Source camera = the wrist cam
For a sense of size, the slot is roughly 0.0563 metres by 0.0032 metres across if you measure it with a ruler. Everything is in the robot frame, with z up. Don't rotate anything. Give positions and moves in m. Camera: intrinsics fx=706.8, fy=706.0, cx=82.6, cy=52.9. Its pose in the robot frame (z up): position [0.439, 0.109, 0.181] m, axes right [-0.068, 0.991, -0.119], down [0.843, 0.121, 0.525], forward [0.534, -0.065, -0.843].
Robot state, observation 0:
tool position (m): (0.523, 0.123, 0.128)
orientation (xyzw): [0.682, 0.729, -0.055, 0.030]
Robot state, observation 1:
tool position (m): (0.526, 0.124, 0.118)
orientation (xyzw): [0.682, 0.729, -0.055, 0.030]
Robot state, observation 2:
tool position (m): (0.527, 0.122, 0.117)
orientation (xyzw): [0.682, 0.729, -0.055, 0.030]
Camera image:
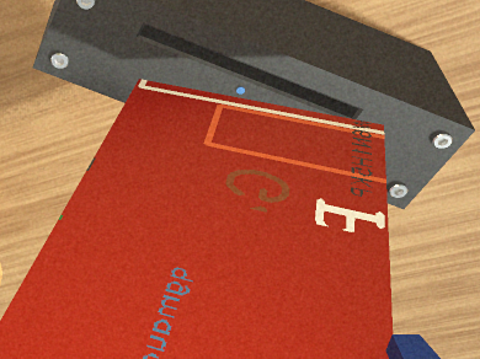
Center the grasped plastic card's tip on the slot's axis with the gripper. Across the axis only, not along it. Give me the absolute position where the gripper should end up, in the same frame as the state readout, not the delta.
(0.527, 0.122, 0.117)

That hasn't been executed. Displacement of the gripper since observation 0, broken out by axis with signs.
(0.004, -0.001, -0.011)

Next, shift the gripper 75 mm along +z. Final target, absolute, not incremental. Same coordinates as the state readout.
(0.527, 0.122, 0.192)
